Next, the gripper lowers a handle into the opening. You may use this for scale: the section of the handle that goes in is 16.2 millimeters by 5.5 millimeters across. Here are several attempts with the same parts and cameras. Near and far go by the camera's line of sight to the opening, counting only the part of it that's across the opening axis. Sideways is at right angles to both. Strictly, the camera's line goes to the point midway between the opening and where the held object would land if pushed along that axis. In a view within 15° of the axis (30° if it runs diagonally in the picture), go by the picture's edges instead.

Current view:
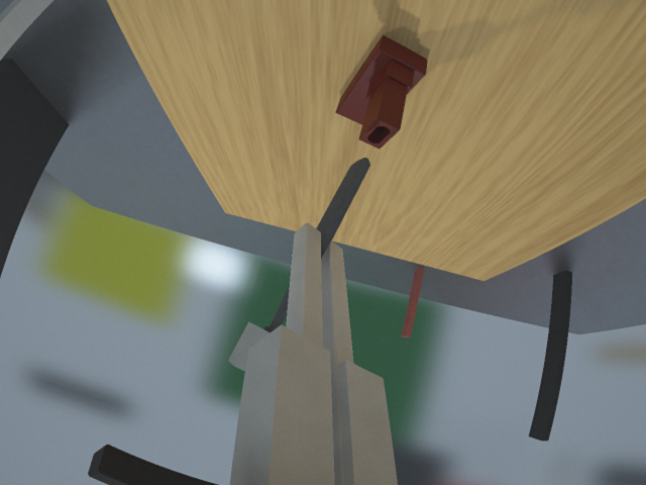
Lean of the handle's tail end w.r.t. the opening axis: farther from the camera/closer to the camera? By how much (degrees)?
4° closer
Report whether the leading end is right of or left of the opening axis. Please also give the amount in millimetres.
5.3 mm left
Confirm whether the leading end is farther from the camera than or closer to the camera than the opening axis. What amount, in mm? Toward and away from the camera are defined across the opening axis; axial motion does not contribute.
4.3 mm farther
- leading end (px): (362, 160)
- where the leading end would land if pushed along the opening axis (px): (368, 137)

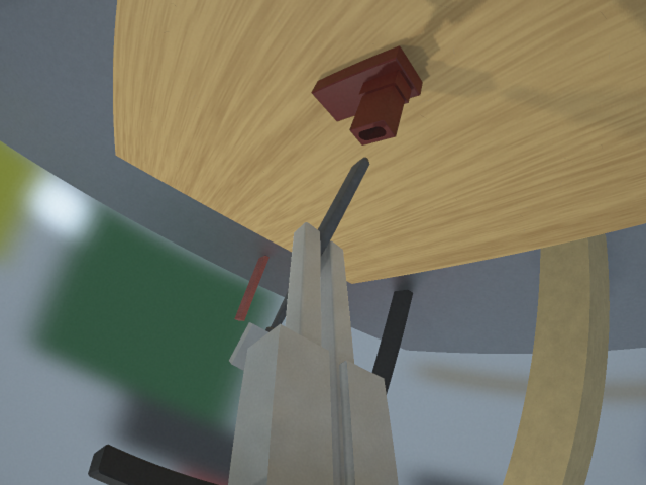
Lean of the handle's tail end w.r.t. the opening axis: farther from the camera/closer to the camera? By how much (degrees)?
3° farther
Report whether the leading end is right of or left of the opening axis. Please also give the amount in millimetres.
0.2 mm left
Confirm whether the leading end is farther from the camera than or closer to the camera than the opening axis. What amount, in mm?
0.3 mm closer
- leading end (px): (363, 160)
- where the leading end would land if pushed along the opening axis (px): (371, 133)

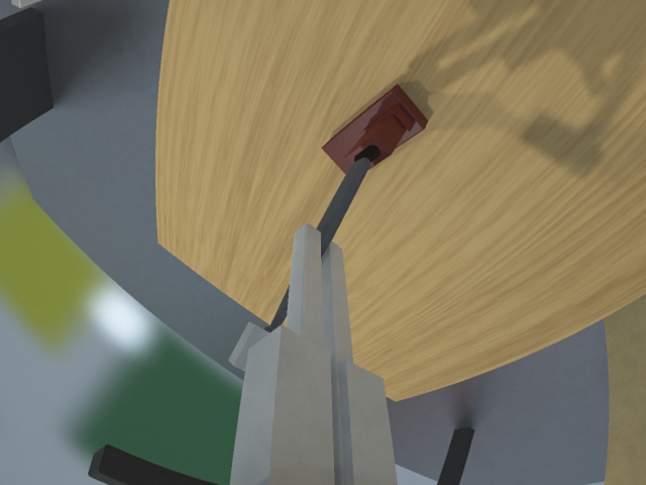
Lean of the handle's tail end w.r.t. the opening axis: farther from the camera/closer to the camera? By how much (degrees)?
20° farther
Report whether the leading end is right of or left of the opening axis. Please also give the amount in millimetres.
0.3 mm left
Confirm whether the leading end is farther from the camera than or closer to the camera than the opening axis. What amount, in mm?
2.5 mm farther
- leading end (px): (362, 160)
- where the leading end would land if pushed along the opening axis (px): (364, 158)

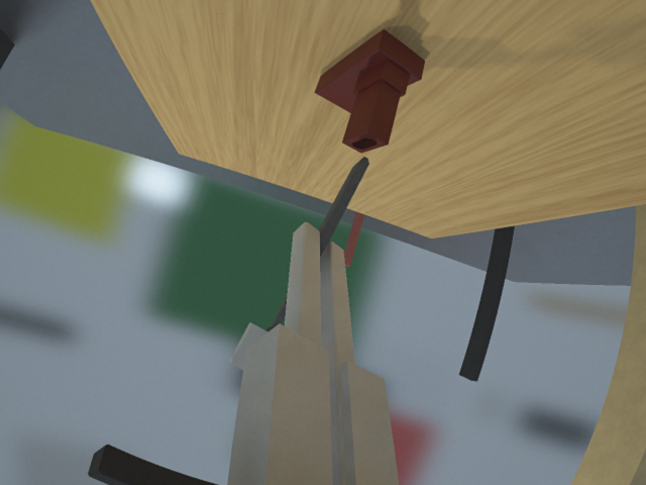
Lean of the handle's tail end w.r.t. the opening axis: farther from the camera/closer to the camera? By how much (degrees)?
13° closer
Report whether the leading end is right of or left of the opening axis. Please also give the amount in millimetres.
2.1 mm right
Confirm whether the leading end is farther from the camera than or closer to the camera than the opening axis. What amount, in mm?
5.0 mm farther
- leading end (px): (363, 161)
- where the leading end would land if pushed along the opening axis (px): (366, 148)

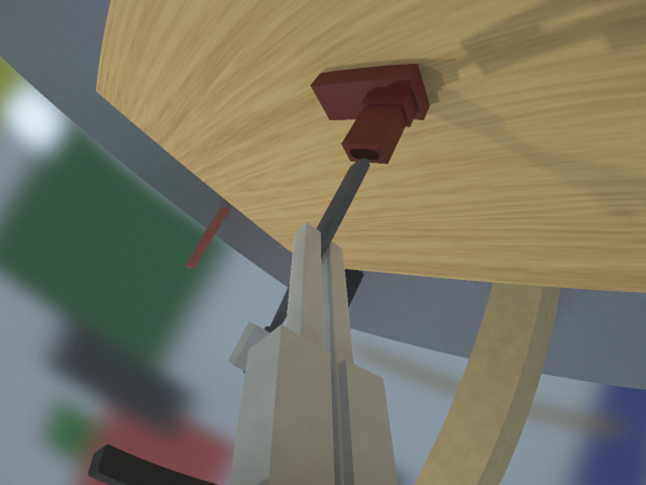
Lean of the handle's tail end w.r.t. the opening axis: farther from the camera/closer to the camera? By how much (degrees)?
0°
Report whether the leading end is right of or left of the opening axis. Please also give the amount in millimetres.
1.2 mm right
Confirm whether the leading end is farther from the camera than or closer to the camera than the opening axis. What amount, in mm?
2.9 mm farther
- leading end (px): (362, 161)
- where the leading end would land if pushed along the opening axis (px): (364, 157)

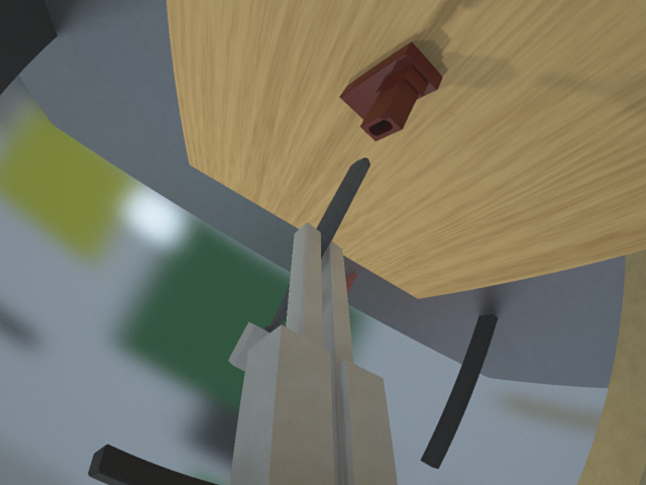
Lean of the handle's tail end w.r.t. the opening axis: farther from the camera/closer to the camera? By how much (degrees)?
0°
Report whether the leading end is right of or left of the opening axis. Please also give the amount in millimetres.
0.0 mm
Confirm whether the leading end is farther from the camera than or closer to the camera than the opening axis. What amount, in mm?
0.0 mm
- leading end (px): (362, 160)
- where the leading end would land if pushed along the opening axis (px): (380, 128)
